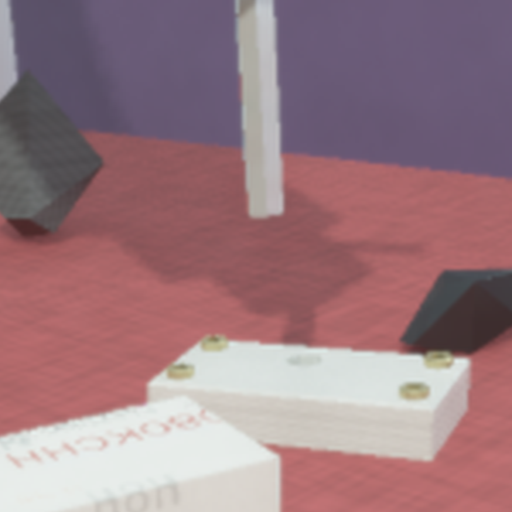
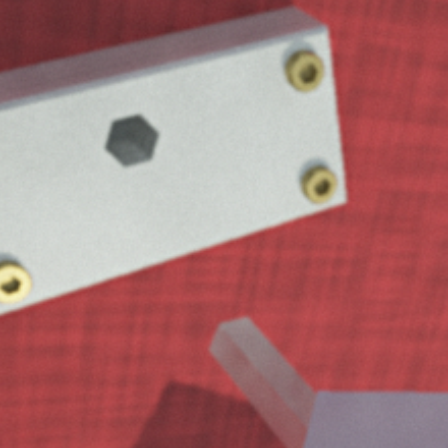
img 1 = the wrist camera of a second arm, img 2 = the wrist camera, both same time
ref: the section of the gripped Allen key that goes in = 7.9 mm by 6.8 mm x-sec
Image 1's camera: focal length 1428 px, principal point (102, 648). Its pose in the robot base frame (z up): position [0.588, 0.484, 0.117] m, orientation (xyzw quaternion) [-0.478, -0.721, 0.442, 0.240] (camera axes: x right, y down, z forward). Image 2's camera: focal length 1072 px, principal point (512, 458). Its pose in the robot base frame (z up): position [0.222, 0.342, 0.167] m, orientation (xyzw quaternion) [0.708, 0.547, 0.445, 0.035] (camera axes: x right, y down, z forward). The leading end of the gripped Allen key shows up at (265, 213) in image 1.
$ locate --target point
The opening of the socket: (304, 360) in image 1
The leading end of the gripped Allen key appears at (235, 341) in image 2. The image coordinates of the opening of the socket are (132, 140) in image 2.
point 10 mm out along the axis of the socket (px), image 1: (304, 316)
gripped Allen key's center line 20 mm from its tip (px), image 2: (293, 409)
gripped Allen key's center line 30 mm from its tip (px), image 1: (257, 55)
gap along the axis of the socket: 35.6 mm
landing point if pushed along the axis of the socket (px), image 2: (136, 234)
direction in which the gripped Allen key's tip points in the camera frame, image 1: [0.10, 0.91, 0.41]
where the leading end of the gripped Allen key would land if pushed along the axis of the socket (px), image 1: (268, 381)

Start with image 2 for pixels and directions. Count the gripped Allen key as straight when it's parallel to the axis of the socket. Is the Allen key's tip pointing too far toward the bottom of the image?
Yes

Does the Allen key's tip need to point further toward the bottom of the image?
No
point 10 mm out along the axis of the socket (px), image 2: (158, 165)

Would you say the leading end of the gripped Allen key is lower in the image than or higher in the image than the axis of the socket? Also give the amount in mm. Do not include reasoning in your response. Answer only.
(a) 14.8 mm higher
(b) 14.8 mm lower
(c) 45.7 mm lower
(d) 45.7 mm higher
b

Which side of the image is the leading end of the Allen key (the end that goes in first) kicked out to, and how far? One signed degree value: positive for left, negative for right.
-4°

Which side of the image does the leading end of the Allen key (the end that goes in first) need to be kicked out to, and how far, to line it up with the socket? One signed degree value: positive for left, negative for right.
4°
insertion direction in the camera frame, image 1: [0.08, 0.87, 0.49]

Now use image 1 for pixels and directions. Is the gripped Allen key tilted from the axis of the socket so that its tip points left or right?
right

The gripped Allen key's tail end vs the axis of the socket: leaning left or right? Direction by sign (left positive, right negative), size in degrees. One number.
+2
